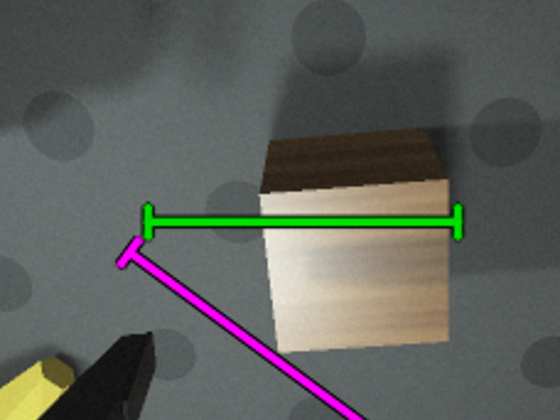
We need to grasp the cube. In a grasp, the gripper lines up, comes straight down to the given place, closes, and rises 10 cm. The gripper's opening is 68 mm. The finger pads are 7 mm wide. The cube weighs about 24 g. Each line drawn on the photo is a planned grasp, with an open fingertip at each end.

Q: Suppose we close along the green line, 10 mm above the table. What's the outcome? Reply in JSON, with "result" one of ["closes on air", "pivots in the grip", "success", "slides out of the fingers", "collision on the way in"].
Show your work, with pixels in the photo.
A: Open fingertips: (148, 221) and (457, 221)
Way in: clear.
The fingers overlap it by 25 mm from their tips.
Width at the pads: 34 mm
Once gripped, the pads press on it head-on.
Weight: about 24 g
Center of mass: (353, 235), 0 mm horizontally from the middle of where it's gripped
The pads can hold that.
Answer: {"result": "success"}
